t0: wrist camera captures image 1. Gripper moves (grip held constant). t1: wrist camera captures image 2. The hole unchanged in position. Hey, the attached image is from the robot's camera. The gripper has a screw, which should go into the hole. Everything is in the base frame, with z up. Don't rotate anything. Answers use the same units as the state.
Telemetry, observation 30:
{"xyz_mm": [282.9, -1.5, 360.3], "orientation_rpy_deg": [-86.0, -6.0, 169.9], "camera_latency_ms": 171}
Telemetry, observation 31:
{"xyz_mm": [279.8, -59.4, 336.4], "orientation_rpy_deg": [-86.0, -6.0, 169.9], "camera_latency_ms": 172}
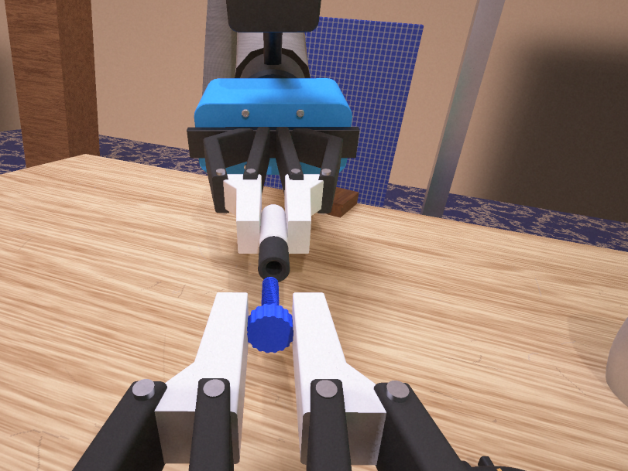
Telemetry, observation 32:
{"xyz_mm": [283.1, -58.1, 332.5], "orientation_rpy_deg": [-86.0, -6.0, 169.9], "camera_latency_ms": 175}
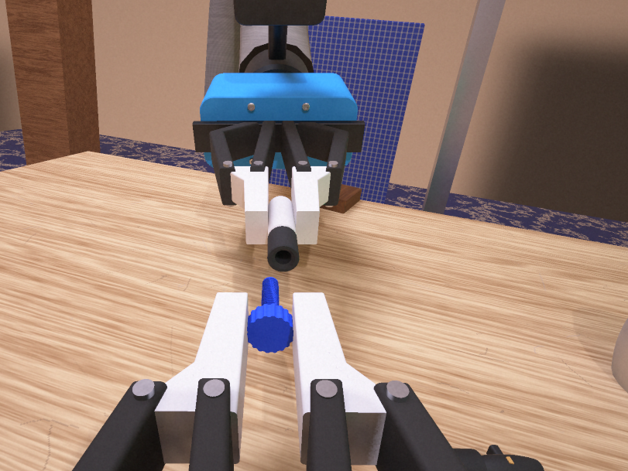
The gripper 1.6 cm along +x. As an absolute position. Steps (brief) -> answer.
Now at [283.1, -58.1, 332.5]
Move by [16.0, 0.0, 0.0]
x: 283.1 + 16.0 = 299.1
y: -58.1 + 0.0 = -58.1
z: 332.5 + 0.0 = 332.5
Answer: [299.1, -58.1, 332.5]
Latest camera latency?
175 ms
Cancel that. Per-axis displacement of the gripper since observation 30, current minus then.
[0.2, -56.6, -27.8]
